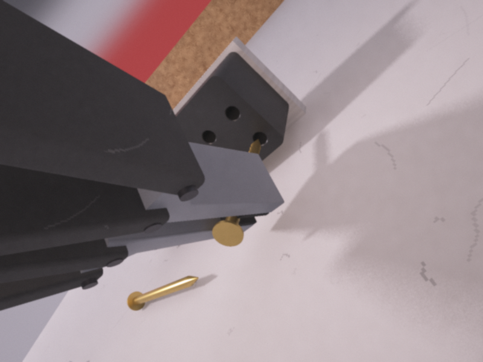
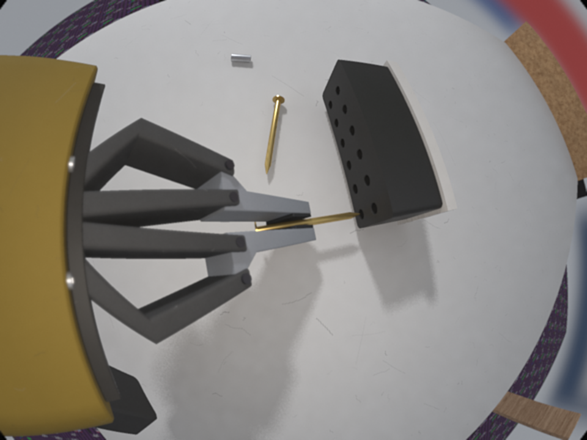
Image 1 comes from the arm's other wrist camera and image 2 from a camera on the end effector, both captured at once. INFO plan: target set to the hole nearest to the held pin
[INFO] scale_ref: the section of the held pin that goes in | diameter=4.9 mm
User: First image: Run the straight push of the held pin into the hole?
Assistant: Yes. It's lined up and straight, so slide it straight in.
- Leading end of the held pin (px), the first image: [258, 139]
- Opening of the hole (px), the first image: [259, 138]
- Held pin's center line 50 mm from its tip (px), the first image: [239, 197]
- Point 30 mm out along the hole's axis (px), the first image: [251, 169]
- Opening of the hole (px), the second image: [361, 214]
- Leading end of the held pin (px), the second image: [359, 213]
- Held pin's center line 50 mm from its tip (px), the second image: [290, 225]
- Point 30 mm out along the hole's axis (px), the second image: [321, 221]
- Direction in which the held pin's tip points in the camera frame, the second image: [0.97, -0.15, 0.20]
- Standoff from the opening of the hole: 1.4 mm
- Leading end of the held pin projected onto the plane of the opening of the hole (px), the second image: [361, 213]
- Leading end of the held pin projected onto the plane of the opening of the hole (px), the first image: [258, 138]
